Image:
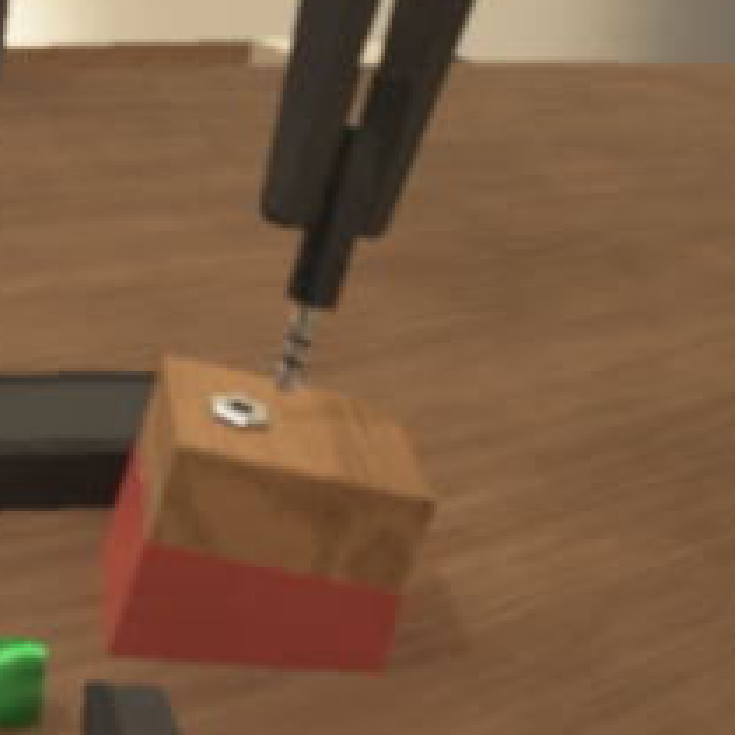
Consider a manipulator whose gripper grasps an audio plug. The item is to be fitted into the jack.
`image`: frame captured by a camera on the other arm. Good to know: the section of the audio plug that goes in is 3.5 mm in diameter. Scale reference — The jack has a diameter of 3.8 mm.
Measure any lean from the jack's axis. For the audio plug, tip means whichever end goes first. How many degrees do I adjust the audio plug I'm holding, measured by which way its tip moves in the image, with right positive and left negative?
-1.7°
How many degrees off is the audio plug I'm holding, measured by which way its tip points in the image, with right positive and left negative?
1.7°
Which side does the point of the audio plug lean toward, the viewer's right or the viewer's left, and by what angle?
The viewer's right, 1.7°
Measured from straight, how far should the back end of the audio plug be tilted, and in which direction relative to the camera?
7.7°, toward the camera
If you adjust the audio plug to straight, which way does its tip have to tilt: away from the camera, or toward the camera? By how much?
Away from the camera, 7.7 degrees
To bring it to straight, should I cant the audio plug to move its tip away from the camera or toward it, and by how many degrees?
Tip away from the camera, 7.7°
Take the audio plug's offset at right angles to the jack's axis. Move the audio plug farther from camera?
No
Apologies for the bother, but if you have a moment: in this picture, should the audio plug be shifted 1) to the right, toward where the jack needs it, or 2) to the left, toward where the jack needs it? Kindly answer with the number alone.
2
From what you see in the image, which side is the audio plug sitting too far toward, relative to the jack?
The right
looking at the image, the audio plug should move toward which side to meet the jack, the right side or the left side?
the left side
